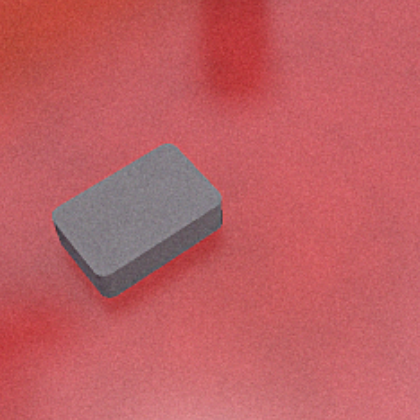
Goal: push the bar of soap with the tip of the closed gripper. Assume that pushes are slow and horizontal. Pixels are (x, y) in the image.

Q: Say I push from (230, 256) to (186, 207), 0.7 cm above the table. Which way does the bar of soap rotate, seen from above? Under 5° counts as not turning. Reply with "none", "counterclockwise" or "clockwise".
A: counterclockwise
